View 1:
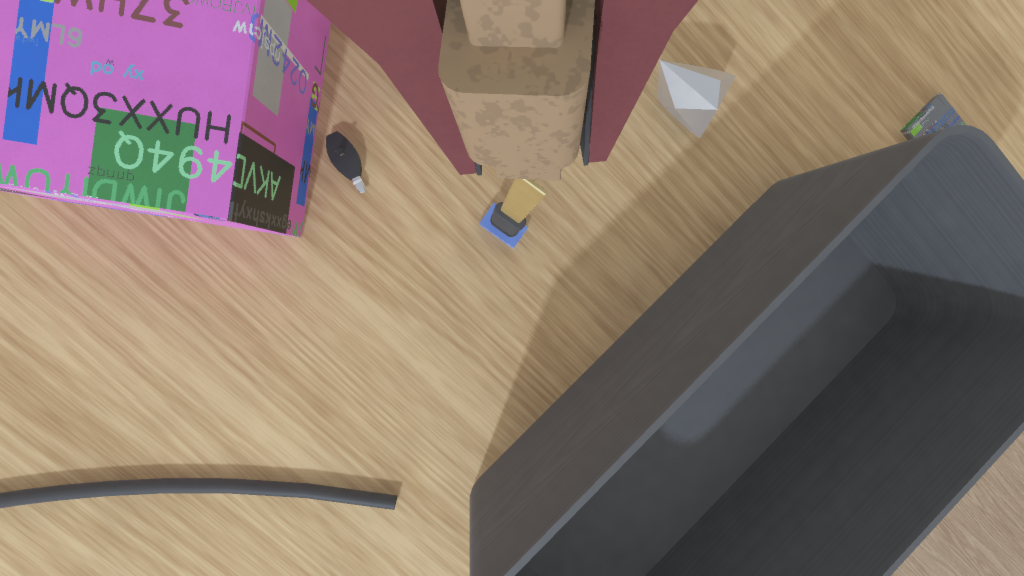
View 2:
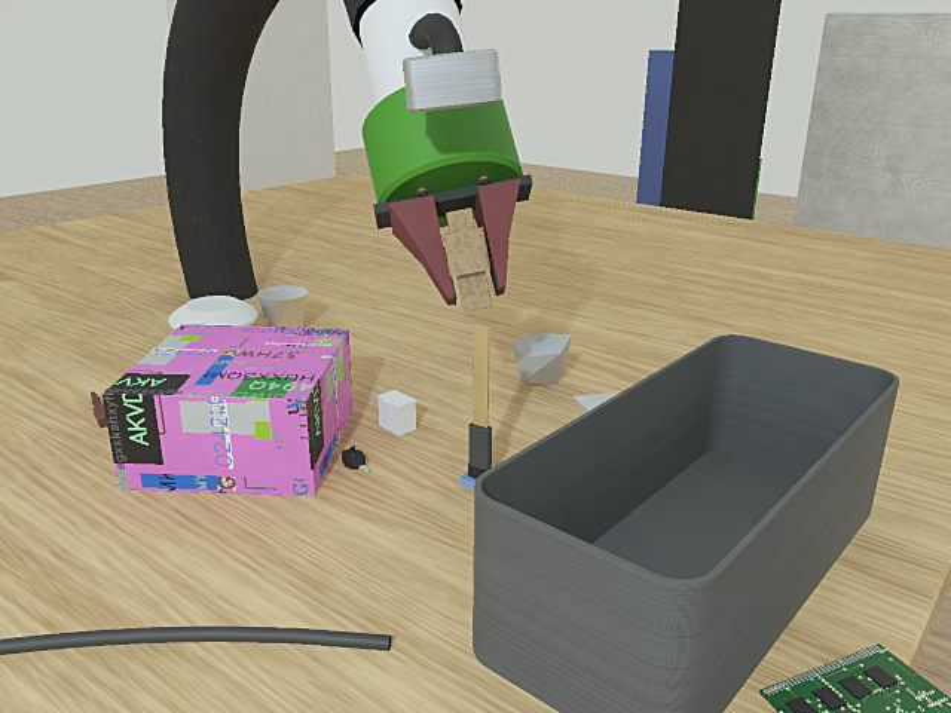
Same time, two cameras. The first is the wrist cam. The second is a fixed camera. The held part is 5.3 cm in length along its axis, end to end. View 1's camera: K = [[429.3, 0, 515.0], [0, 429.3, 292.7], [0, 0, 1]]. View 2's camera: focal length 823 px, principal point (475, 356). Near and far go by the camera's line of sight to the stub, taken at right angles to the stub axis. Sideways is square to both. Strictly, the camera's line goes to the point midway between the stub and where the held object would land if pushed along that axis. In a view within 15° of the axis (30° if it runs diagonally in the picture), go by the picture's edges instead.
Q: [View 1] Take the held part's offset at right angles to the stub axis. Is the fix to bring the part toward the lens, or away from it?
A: Toward the lens, 0.7 mm.

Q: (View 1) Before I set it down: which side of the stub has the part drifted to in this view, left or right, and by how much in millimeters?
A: Left, 2.9 millimeters

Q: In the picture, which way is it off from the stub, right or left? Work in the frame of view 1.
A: left

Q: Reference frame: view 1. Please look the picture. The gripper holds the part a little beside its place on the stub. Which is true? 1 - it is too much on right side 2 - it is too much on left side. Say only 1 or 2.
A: 2

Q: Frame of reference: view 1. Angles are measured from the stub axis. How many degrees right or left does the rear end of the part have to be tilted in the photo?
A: 15° right.

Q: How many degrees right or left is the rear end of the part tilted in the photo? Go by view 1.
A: 15° left.

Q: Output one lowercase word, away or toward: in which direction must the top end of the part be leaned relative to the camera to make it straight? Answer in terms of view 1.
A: toward

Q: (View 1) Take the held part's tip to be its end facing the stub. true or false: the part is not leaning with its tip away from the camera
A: true

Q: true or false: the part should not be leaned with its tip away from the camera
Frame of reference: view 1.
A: false

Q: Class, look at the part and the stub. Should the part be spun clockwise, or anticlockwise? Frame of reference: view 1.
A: clockwise

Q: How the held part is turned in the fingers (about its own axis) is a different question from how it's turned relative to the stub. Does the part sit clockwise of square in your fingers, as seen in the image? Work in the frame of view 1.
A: Yes
